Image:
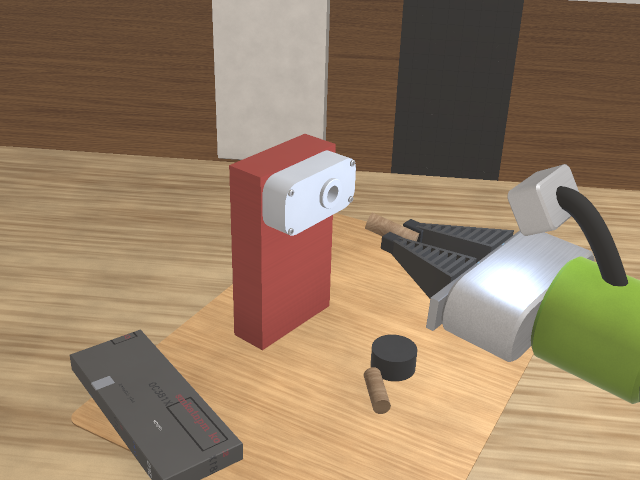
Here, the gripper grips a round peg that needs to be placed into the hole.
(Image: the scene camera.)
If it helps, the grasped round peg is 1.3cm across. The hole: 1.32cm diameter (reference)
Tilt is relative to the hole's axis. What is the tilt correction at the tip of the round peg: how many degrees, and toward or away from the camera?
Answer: 21° away from the camera
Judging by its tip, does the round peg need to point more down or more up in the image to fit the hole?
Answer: down
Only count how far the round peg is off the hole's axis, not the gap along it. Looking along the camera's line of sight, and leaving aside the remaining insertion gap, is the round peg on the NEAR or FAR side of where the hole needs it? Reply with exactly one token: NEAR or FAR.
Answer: FAR
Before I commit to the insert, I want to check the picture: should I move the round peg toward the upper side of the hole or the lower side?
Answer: Move it toward the upper side in the picture.
